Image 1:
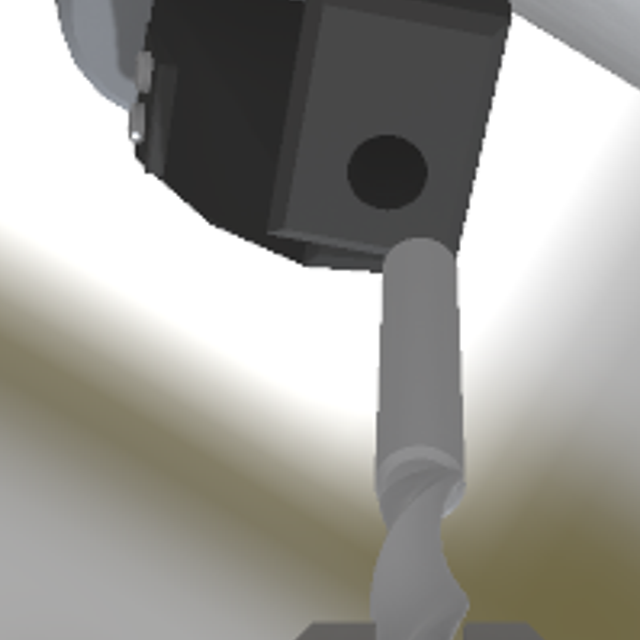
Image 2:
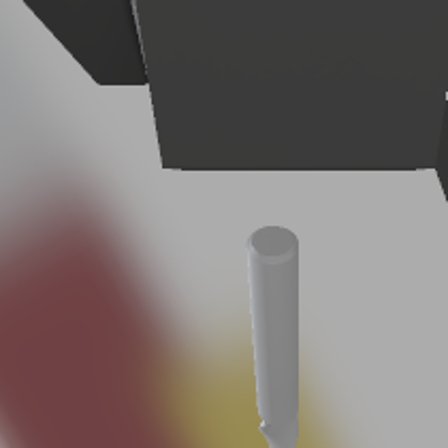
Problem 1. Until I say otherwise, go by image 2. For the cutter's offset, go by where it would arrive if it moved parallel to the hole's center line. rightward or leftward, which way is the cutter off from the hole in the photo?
rightward
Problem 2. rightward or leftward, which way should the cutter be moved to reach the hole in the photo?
leftward
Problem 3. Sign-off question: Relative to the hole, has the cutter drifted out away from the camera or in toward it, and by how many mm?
Out away from the camera, 3.6 mm
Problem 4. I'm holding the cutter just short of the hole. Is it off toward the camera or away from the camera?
It's off away from the camera.
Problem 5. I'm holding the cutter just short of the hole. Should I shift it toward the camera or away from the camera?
I should shift it toward the camera.
